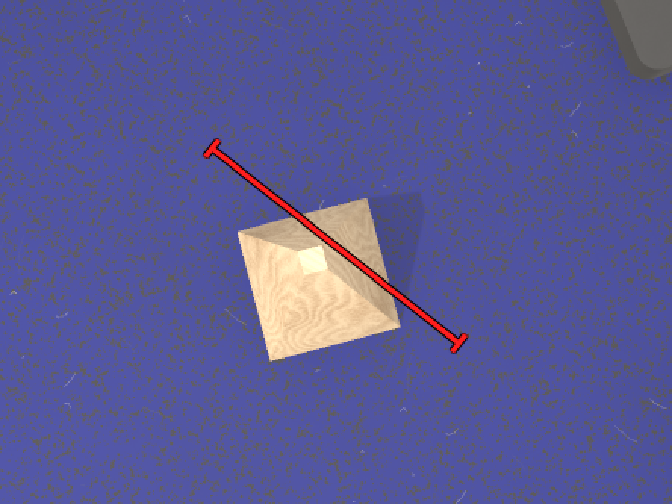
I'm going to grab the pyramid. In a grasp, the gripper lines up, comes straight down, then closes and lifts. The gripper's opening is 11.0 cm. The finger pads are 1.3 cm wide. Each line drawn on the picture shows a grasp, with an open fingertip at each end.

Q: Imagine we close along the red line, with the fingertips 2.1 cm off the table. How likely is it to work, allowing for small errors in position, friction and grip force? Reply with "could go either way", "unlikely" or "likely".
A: unlikely
